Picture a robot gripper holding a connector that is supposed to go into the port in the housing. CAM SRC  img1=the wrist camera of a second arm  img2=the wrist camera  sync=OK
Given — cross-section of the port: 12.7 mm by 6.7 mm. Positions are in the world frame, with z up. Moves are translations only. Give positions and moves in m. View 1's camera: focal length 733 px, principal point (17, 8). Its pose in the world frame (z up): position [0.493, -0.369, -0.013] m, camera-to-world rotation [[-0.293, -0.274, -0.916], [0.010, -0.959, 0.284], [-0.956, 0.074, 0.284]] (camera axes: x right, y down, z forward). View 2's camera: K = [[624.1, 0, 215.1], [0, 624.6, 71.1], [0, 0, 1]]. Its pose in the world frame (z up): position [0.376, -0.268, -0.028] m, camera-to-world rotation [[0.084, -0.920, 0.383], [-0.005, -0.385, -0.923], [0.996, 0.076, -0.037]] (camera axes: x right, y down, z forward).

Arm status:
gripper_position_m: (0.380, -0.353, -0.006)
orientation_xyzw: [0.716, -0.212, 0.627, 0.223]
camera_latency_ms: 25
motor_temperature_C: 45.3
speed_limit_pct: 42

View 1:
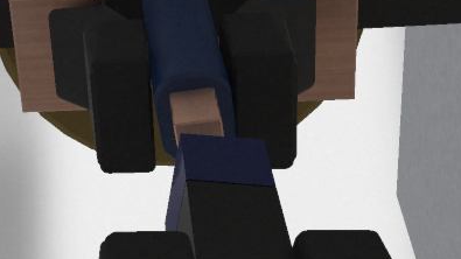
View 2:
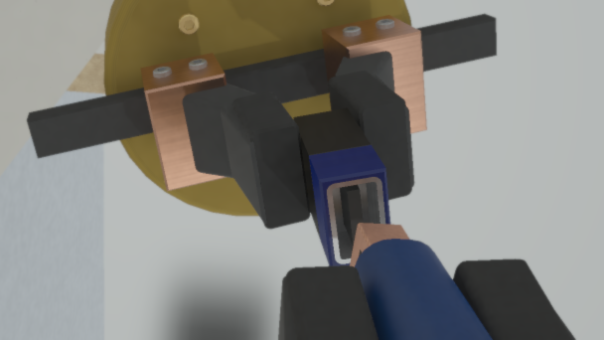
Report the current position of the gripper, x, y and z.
(0.380, -0.353, -0.006)

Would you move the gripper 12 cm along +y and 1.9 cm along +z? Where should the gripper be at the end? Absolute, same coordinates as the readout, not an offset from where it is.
(0.380, -0.233, 0.013)
